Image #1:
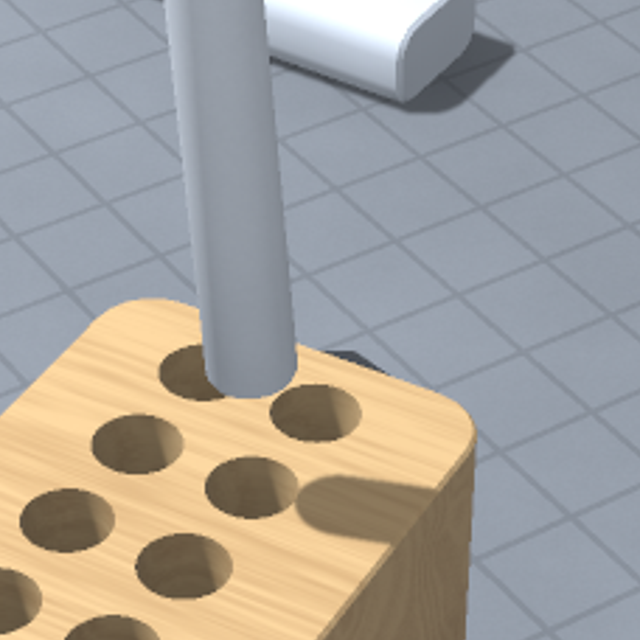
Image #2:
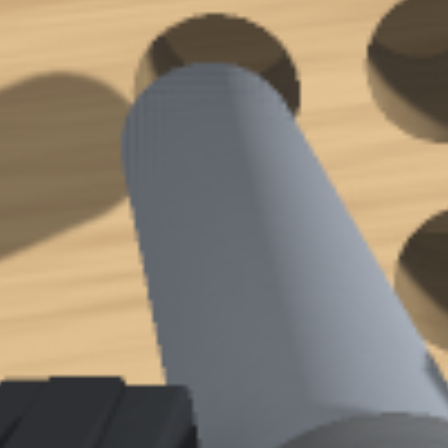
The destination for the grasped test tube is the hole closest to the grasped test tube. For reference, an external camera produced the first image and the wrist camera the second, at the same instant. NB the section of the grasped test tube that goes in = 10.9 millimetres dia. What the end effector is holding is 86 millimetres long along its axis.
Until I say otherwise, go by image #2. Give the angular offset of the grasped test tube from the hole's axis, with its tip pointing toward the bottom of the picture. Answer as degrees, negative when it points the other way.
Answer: 0

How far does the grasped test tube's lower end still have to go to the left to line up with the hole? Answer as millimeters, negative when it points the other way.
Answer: -0.1

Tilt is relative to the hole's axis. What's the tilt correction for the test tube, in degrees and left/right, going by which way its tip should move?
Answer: 6° right

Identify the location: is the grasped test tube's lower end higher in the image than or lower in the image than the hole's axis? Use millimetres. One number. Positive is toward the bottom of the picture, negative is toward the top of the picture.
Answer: 0.0

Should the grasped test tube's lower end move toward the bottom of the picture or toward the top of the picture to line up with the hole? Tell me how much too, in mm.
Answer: 0.0 mm
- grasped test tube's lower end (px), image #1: (252, 374)
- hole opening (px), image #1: (251, 487)
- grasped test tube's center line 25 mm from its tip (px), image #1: (234, 196)
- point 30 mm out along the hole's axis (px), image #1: (252, 290)
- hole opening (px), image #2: (217, 93)
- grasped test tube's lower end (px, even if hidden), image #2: (208, 143)
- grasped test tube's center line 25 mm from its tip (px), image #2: (242, 232)
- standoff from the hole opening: 17.6 mm
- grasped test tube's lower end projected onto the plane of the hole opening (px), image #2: (216, 93)
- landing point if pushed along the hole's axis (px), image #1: (252, 487)

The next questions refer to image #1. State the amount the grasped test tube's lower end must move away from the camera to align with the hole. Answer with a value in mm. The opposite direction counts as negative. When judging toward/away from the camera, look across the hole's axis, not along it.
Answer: 0.0

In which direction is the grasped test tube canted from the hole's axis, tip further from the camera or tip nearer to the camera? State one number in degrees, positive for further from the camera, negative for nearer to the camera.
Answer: -3
